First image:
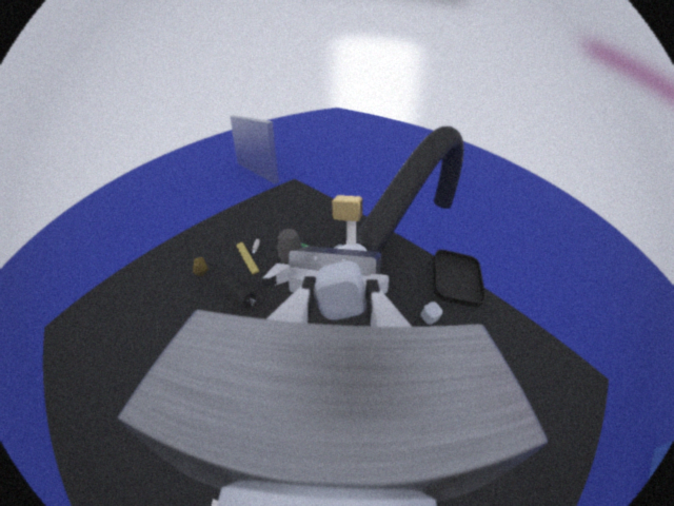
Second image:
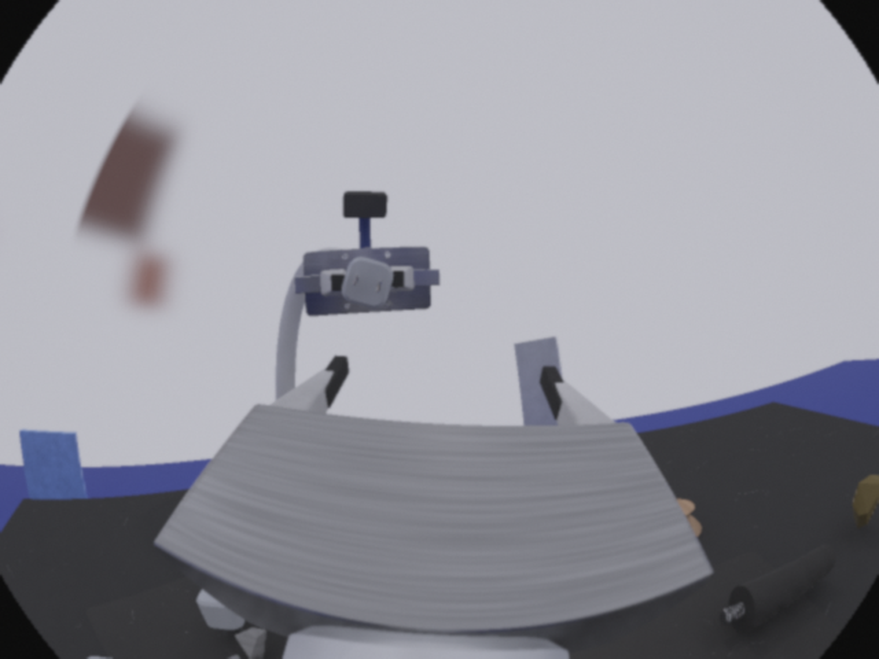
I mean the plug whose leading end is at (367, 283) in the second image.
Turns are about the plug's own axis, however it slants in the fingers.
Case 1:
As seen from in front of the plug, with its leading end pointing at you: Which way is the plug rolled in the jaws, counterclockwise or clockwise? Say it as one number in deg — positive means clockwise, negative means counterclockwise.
18.7
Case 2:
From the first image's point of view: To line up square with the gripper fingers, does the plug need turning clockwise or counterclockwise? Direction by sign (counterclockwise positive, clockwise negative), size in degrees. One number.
-18.7
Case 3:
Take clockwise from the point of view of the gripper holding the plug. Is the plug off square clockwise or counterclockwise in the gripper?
counterclockwise
